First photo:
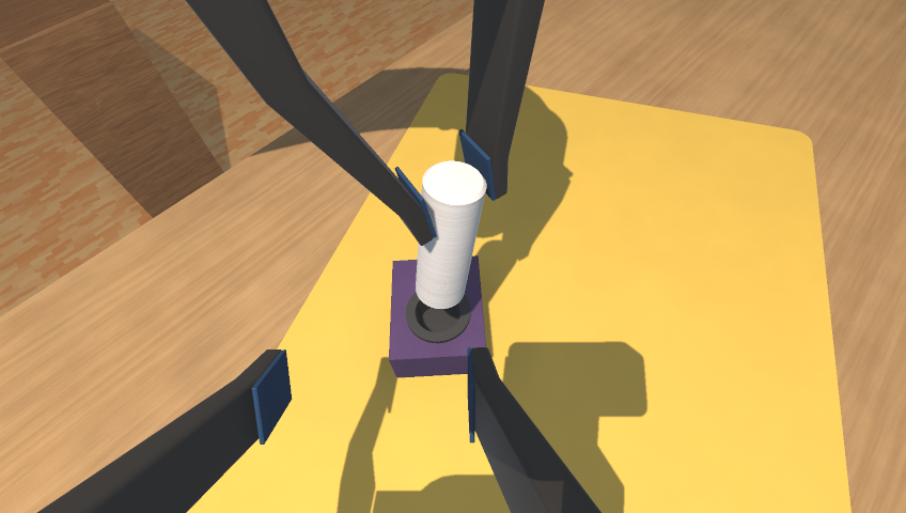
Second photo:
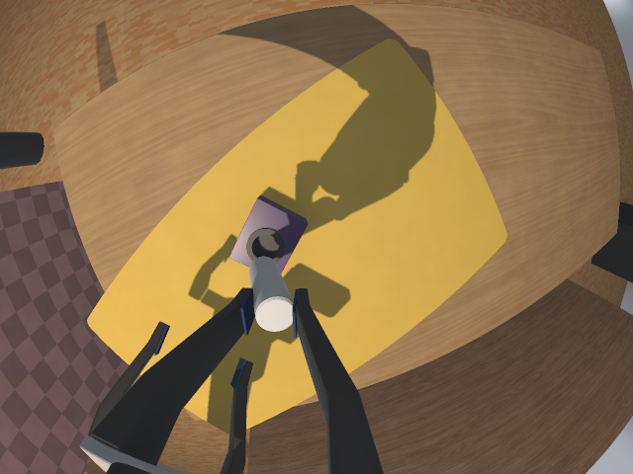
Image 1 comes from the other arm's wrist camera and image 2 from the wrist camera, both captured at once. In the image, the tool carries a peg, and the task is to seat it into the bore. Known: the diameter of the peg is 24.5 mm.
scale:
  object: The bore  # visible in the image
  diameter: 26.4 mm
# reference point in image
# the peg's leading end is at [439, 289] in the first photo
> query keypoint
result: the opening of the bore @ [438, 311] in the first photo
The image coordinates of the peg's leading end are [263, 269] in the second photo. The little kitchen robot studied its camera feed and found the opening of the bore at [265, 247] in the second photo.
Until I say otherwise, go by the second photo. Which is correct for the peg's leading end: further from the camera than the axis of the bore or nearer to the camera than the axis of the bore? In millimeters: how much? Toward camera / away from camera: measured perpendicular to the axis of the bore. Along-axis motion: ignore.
further, 7 mm
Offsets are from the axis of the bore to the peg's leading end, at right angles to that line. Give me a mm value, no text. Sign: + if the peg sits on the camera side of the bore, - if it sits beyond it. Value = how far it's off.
-7
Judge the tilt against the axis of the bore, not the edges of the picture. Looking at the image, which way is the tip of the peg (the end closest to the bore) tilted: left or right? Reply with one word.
left
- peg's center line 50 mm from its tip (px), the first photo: [449, 220]
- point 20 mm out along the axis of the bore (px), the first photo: [435, 293]
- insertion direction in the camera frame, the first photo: [0.05, 0.56, 0.83]
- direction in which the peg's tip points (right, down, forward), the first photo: [-0.10, 0.63, 0.77]
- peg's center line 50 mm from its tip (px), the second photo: [271, 298]
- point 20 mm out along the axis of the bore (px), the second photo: [264, 254]
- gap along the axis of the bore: 36 mm
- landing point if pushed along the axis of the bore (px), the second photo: [265, 255]
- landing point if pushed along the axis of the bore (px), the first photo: [444, 321]
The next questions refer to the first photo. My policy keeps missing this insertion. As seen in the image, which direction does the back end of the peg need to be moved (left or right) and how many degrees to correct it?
Left, 10 degrees
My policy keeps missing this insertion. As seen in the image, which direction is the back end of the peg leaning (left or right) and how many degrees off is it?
Right, 10 degrees
